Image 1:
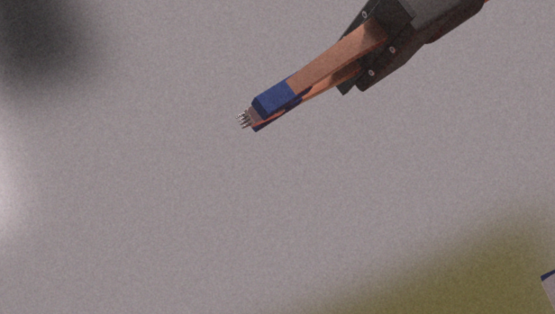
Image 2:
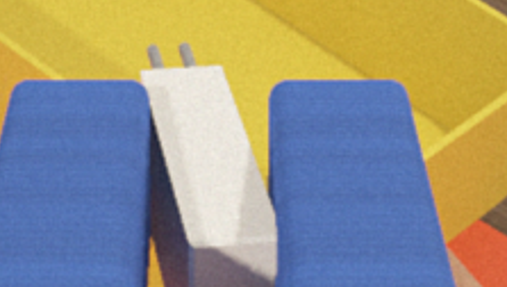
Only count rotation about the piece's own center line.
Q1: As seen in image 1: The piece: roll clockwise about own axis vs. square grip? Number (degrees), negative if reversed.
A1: -0.4
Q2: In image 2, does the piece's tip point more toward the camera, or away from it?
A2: away
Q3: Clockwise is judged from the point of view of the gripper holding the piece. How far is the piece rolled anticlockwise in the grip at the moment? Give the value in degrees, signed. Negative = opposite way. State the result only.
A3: -0.4
